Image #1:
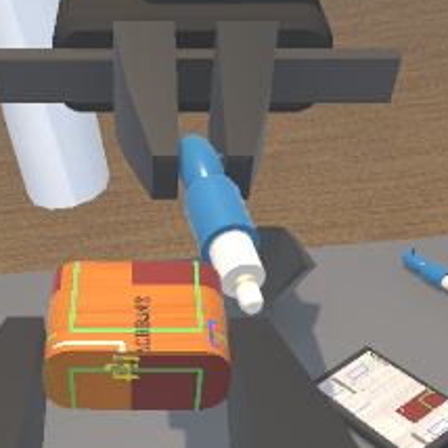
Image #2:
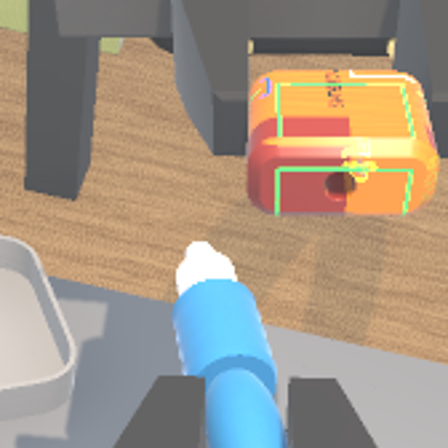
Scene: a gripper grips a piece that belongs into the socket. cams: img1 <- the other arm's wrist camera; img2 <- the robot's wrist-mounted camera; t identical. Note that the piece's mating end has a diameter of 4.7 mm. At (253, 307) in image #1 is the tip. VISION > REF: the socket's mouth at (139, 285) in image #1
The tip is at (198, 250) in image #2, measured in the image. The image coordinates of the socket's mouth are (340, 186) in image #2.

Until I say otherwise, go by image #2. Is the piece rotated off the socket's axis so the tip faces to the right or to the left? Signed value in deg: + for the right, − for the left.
-11
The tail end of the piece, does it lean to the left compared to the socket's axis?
No
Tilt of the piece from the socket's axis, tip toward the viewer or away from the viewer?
Away
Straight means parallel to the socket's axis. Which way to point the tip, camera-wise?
Toward the camera.
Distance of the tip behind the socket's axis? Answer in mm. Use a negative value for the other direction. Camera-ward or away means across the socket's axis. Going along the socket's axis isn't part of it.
8.6
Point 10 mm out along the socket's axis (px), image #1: (139, 251)
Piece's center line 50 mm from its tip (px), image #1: (195, 158)
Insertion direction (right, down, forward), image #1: [-0.02, 0.73, -0.68]
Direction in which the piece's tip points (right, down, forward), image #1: [0.17, 0.76, -0.63]
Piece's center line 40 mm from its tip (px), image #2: (239, 411)
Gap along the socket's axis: 4.3 mm
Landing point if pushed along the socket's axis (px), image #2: (199, 234)
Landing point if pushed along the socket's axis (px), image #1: (255, 323)
